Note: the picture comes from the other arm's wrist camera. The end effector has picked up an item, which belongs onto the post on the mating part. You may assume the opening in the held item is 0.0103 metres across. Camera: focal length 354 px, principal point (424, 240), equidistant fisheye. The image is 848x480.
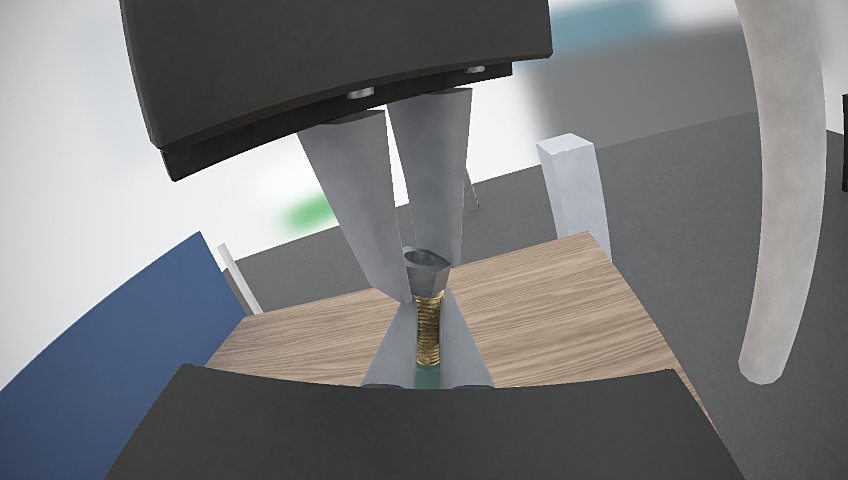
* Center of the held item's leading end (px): (415, 283)
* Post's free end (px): (429, 290)
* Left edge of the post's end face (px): (413, 290)
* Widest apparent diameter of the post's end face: 31 px
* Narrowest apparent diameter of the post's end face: 17 px
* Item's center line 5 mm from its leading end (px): (418, 268)
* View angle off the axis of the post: 56°
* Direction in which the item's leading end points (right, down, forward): [-0.20, 0.93, 0.32]
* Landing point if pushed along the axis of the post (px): (415, 292)
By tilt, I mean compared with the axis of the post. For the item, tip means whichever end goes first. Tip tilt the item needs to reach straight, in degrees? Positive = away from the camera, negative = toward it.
+7°
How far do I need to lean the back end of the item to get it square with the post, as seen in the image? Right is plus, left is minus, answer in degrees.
-12°
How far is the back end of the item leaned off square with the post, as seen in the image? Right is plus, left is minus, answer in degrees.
12°
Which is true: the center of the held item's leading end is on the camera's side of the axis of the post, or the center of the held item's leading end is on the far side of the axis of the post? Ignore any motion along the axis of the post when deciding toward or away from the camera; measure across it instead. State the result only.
Camera's side
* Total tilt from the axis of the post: 13°
